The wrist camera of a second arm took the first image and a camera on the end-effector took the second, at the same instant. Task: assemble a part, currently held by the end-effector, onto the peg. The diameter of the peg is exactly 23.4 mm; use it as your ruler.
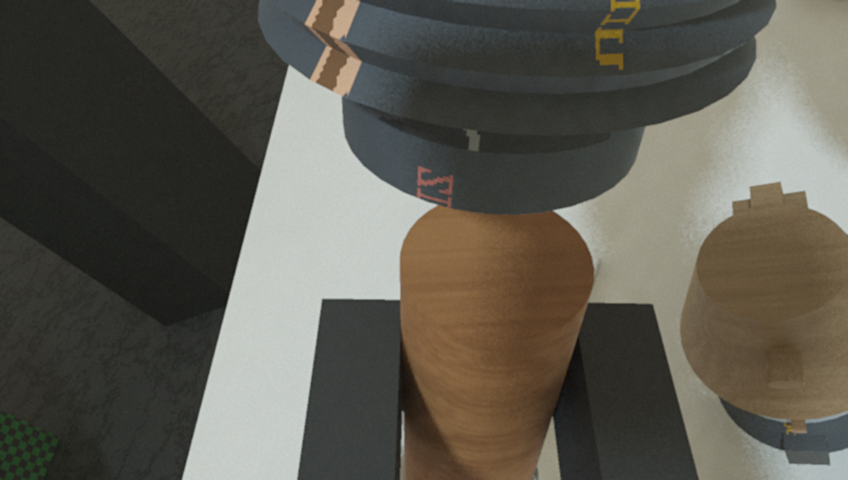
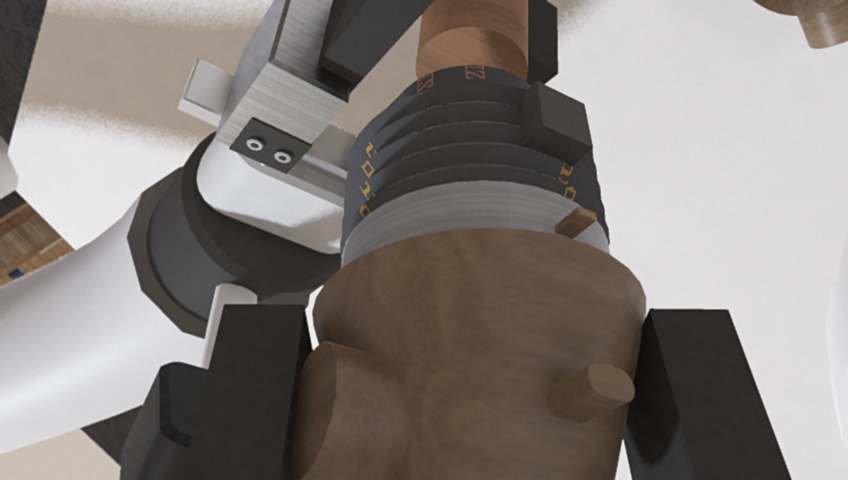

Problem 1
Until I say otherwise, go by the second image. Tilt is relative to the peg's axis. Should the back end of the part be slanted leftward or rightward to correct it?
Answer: It should be slanted leftward.

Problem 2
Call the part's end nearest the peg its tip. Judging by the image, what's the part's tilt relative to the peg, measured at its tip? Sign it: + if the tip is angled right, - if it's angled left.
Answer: -5°

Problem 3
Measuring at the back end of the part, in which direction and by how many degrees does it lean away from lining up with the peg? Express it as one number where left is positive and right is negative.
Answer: -5°

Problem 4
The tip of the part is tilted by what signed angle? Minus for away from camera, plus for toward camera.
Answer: -4°

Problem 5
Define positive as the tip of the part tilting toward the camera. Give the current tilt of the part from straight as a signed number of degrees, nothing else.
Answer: -4

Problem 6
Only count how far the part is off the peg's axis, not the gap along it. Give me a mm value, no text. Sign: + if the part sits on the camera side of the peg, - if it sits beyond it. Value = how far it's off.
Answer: 3
